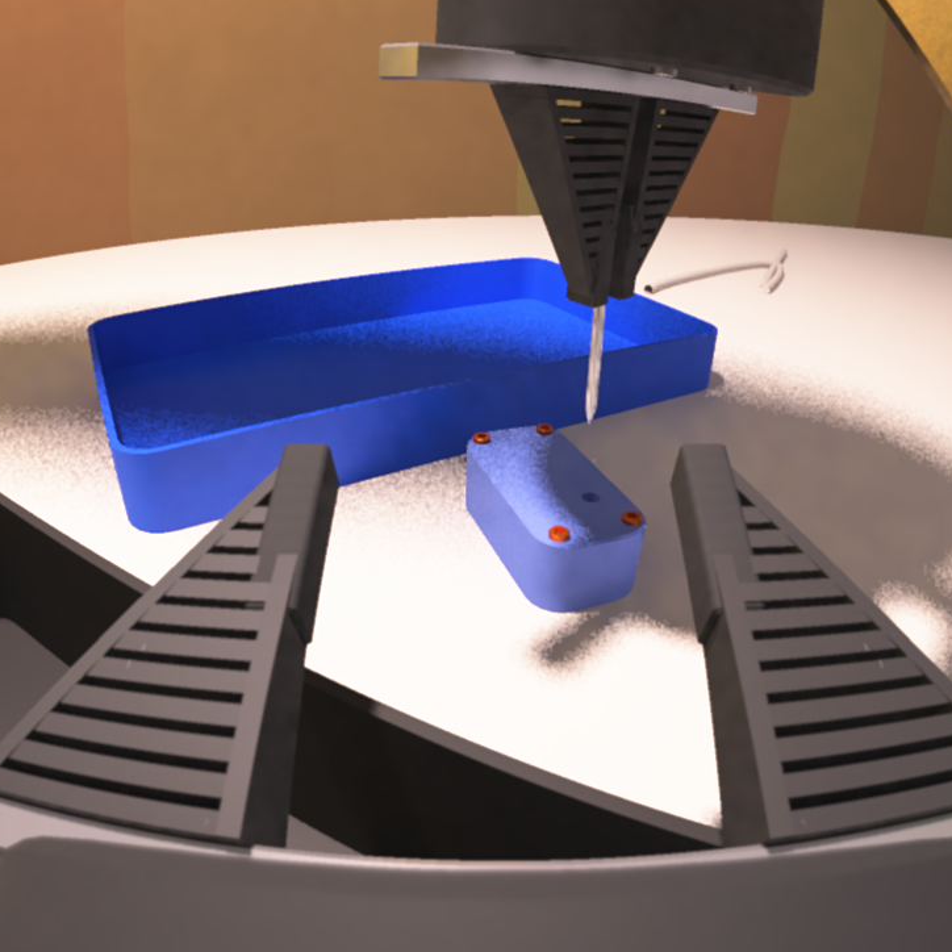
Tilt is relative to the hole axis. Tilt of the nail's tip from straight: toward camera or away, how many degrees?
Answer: Toward, 3°
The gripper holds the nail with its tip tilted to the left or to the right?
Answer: The tip is tilted to the right.
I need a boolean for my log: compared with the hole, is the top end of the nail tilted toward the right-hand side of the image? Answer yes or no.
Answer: no
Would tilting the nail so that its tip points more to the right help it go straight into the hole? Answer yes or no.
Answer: no
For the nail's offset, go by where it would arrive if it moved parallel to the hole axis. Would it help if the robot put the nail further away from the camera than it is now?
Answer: No
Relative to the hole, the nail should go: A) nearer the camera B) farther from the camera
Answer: A
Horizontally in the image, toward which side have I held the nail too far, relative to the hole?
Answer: The left.
